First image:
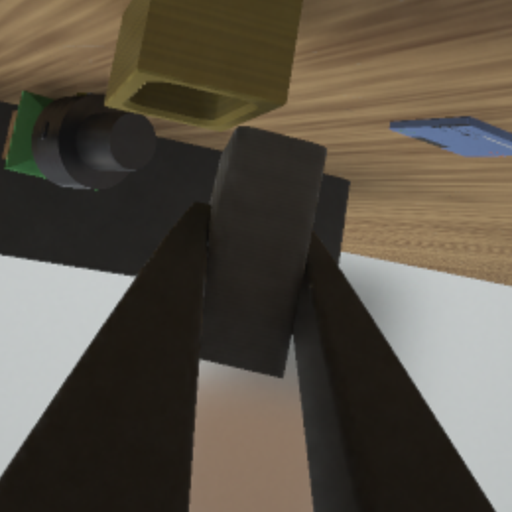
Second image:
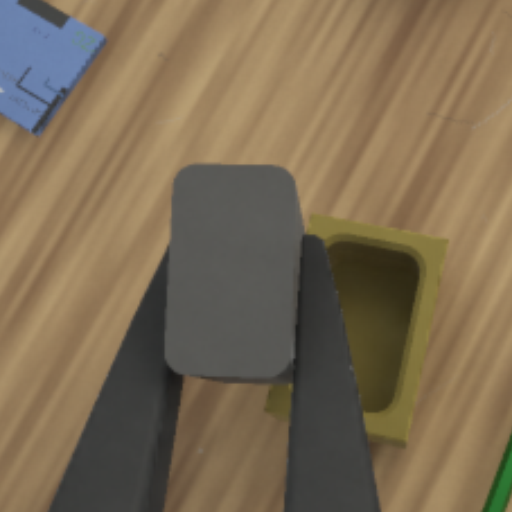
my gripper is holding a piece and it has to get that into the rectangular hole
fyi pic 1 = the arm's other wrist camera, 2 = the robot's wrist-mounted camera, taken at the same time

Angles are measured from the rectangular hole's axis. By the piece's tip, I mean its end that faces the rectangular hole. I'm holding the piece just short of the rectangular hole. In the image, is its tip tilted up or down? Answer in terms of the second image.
Up
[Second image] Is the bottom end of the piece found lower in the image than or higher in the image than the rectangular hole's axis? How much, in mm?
3 mm higher
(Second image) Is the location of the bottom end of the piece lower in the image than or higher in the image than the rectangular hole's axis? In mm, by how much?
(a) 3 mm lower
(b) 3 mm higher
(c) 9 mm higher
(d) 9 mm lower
b
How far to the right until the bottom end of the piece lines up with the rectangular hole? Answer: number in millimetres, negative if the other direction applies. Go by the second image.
16
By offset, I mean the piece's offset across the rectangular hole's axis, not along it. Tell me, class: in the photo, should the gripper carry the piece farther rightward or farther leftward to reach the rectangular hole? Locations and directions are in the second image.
It should carry it farther rightward.
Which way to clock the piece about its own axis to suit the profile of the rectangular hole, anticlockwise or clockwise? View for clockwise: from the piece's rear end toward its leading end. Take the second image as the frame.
Clockwise
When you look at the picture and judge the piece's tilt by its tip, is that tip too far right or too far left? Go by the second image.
The tip is too far left.
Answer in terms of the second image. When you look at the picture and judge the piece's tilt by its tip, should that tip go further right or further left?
The tip should go further right.
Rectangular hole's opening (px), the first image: (185, 106)
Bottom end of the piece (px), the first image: (270, 153)
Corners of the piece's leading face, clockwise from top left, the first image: (238, 123), (331, 147), (297, 178), (219, 158)
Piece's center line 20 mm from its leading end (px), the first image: (245, 270)
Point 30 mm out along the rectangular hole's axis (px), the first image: (151, 288)
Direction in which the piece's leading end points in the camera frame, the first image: [0.22, -0.93, 0.31]
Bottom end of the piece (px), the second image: (257, 302)
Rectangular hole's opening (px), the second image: (357, 323)
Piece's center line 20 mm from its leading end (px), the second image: (244, 285)
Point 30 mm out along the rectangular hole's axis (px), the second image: (347, 280)
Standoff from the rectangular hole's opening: 5 mm
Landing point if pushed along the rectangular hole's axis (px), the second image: (261, 308)
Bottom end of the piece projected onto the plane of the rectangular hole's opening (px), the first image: (274, 125)
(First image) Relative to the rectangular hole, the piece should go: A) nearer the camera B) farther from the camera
A
